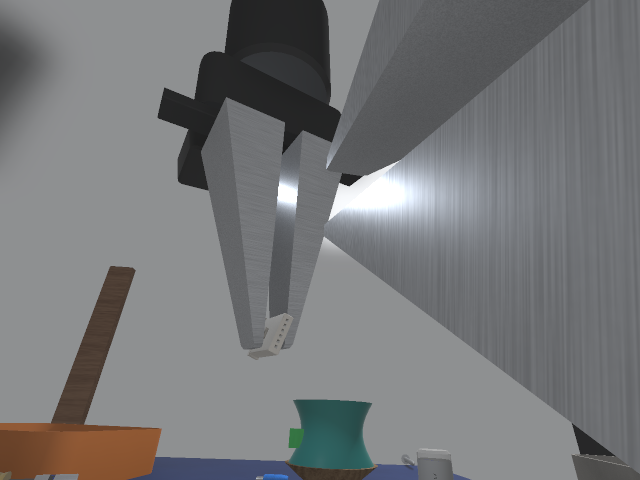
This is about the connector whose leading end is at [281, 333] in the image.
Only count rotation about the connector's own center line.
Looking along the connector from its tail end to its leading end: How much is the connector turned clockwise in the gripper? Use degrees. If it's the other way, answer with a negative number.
-24.2

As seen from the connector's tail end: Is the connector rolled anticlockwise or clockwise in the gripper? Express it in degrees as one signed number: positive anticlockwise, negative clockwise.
24.2

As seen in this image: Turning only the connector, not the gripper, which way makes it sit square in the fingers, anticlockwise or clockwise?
Anticlockwise
